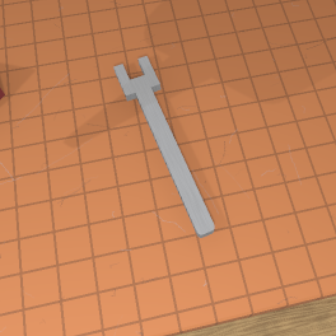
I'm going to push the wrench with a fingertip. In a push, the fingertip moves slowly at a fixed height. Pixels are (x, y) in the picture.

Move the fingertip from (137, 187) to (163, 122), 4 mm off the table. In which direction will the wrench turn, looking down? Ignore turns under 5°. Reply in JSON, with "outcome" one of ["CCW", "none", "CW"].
{"outcome": "none"}

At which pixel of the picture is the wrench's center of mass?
(162, 134)

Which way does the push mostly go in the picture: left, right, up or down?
up
